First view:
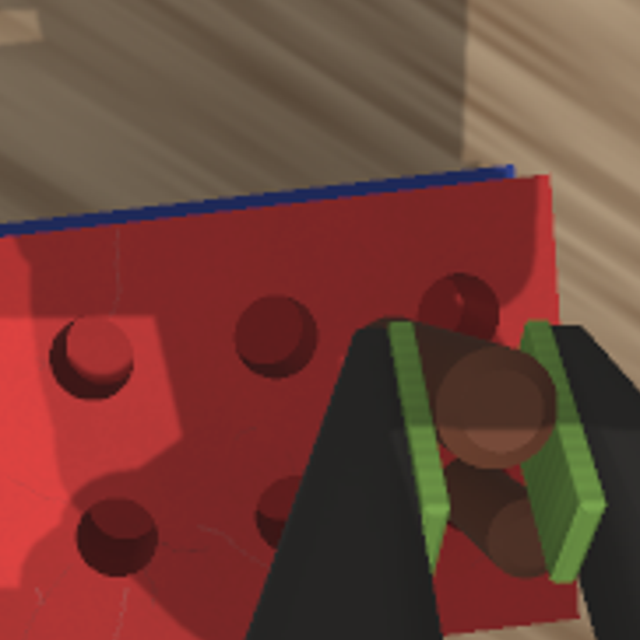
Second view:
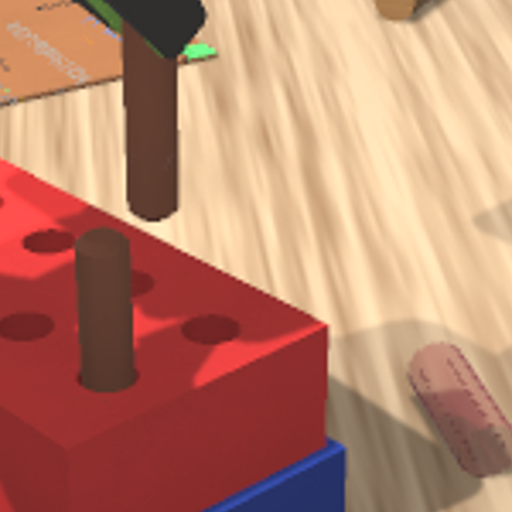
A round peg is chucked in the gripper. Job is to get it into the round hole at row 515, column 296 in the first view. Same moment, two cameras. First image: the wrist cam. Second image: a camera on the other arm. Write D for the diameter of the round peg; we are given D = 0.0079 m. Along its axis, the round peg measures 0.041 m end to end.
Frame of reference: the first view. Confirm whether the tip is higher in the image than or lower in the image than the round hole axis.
higher
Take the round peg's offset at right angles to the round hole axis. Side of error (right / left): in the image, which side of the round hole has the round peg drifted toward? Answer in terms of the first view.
Right
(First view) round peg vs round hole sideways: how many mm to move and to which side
7.4 mm, left
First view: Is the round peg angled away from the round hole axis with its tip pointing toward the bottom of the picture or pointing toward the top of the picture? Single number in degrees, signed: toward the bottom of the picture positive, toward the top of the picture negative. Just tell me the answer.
0
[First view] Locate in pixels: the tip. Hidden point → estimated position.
(389, 356)
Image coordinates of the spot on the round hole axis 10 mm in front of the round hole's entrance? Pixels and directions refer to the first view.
(304, 536)
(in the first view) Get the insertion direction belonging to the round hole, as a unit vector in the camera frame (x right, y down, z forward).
[-0.05, -0.18, 0.98]
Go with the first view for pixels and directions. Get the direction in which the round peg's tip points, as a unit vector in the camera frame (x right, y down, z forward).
[-0.05, -0.18, 0.98]
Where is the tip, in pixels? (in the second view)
(153, 214)
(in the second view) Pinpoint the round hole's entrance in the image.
(25, 326)
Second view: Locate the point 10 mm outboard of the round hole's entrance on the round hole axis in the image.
(20, 268)
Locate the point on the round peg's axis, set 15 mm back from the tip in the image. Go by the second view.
(151, 121)
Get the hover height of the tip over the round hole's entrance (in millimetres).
16.3
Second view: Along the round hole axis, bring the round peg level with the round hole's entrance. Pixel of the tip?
(156, 308)
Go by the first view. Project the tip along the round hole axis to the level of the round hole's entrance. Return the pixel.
(364, 343)
